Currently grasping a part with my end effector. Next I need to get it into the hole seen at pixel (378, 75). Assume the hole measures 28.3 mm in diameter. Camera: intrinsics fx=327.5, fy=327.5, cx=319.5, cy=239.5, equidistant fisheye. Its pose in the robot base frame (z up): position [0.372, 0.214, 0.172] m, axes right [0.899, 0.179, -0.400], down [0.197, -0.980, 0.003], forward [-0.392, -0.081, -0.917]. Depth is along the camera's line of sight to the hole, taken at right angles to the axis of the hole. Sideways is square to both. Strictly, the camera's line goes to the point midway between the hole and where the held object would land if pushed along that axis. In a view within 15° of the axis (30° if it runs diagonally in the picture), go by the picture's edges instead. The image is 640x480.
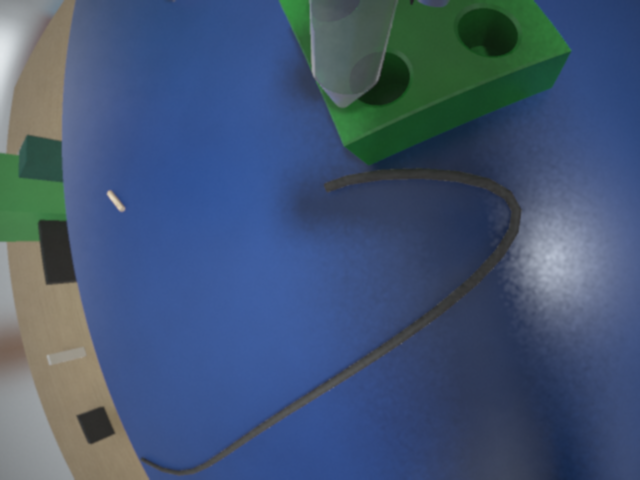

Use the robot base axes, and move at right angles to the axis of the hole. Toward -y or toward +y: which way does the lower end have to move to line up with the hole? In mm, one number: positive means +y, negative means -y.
15
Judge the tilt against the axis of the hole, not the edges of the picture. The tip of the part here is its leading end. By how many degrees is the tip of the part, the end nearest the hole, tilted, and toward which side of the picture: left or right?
26° to the left
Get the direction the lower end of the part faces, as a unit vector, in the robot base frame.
[-0.35, -0.26, -0.90]
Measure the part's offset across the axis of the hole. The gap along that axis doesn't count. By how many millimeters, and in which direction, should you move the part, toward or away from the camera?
3 mm away from the camera
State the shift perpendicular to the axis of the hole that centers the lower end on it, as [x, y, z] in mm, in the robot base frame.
[13.2, 15.0, 0.0]
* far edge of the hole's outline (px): (362, 55)
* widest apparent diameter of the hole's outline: 62 px
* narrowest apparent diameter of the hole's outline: 53 px
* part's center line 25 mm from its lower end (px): (346, 65)
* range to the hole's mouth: 15.2 cm
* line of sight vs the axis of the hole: 31°
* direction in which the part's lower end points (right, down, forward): [0.00, 0.18, 0.98]
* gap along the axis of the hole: 3 mm
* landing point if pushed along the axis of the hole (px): (344, 104)
